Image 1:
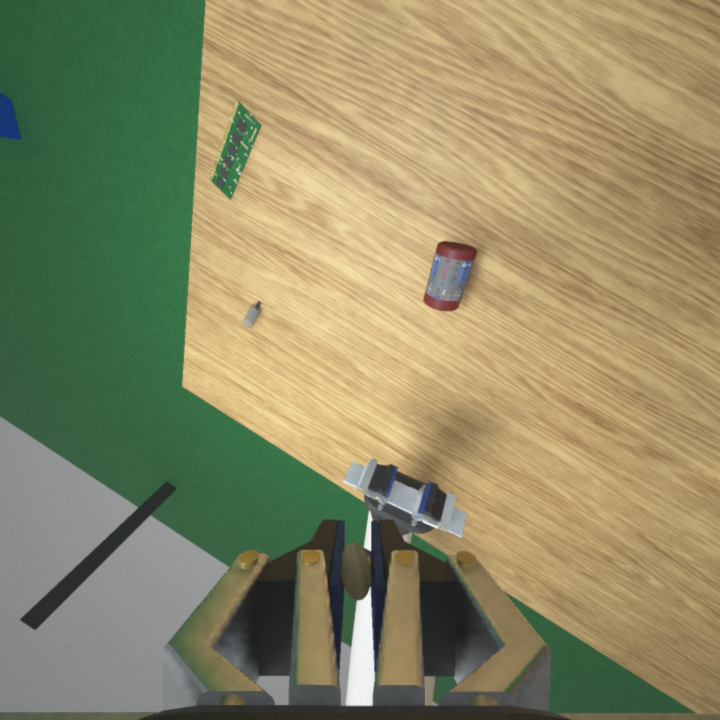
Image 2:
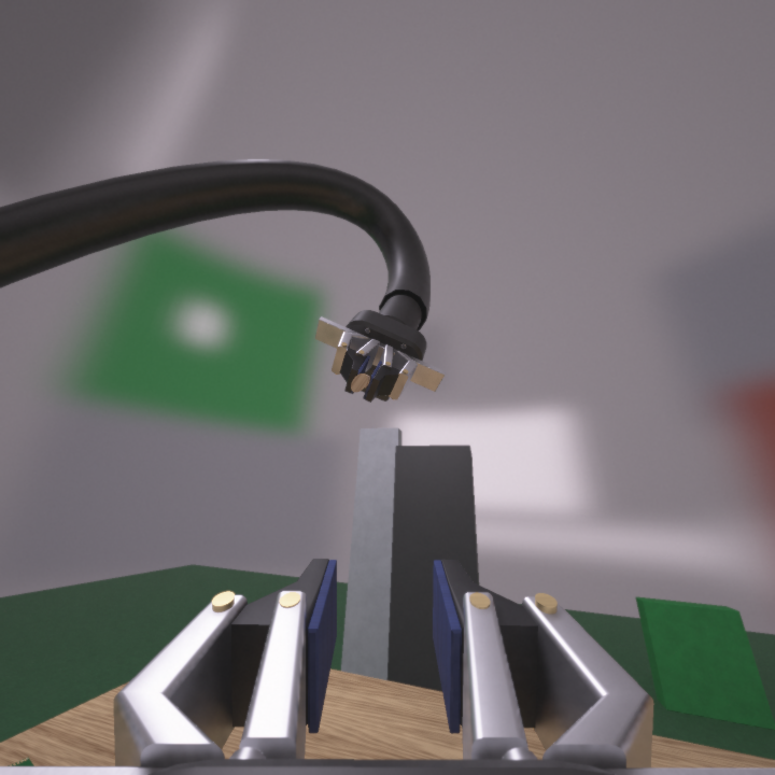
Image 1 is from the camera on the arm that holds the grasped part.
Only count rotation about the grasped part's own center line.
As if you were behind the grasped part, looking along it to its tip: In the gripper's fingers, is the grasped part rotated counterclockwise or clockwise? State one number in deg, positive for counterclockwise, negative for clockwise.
12.0
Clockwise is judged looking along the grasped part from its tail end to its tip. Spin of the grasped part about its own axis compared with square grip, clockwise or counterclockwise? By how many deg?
Counterclockwise, 12.0 deg
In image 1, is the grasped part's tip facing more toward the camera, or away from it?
Away
